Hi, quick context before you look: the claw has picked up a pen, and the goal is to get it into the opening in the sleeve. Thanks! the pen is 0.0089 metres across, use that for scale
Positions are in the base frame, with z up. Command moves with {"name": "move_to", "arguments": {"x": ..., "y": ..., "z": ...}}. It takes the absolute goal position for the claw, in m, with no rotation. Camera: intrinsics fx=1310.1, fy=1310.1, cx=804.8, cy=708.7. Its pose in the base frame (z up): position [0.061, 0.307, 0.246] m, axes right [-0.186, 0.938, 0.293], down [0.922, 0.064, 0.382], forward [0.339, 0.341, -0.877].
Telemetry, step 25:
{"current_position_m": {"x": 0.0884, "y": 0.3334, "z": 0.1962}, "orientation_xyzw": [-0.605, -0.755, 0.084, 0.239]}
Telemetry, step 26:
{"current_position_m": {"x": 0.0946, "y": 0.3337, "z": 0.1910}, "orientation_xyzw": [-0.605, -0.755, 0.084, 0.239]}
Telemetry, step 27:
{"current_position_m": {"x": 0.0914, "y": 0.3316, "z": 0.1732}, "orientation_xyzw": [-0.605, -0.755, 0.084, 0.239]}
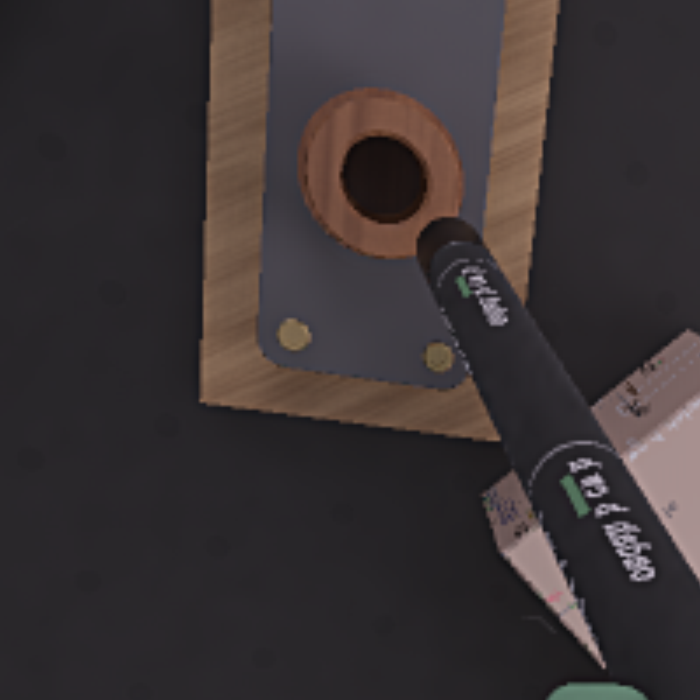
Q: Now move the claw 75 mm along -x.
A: {"name": "move_to", "arguments": {"x": 0.0164, "y": 0.3316, "z": 0.1732}}
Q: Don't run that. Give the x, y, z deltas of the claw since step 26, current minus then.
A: {"x": -0.0032, "y": -0.0021, "z": -0.0178}
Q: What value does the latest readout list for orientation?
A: [-0.605, -0.755, 0.084, 0.239]
